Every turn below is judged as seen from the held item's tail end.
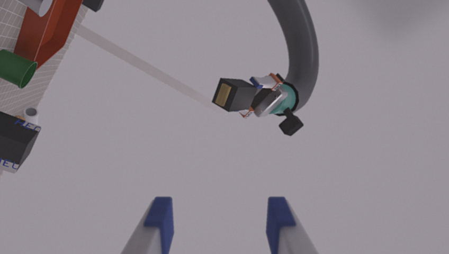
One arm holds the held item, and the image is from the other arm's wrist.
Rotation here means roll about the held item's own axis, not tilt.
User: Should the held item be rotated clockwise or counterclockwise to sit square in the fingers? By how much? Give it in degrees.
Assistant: counterclockwise, 21 degrees
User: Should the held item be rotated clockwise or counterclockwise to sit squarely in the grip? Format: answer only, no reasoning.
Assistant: counterclockwise
